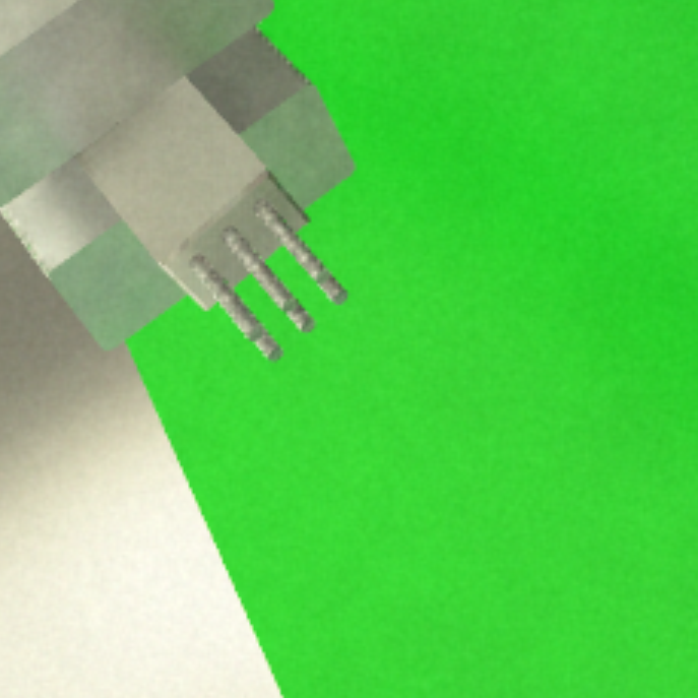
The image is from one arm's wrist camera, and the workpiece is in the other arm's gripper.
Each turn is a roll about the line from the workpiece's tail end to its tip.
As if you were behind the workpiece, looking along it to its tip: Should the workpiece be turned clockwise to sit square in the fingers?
No
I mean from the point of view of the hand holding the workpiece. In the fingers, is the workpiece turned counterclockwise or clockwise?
Clockwise
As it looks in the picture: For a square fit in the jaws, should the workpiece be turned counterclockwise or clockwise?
Clockwise
